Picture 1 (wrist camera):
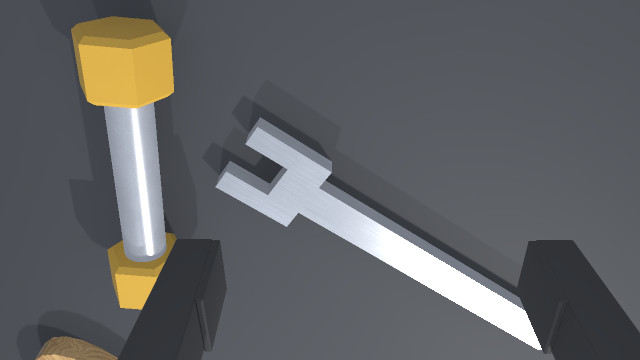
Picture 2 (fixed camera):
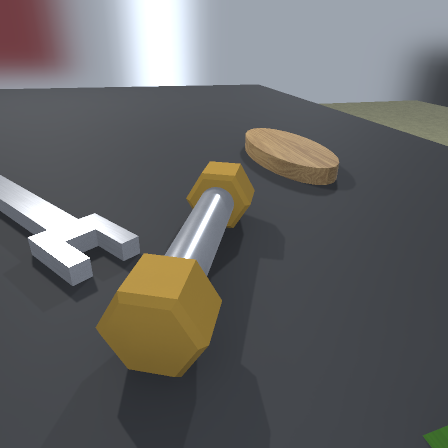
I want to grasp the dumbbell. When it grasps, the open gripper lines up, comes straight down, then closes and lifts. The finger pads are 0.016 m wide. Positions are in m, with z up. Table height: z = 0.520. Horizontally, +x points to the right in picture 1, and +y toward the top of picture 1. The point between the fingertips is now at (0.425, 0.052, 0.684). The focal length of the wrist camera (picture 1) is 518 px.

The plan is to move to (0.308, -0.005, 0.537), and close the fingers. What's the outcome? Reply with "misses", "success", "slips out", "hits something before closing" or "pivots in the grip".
success

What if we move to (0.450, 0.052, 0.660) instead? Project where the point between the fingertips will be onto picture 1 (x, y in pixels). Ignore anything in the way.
(456, 209)

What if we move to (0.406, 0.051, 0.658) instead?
(302, 206)

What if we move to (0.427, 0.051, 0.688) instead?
(383, 278)

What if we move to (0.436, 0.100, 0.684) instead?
(444, 76)
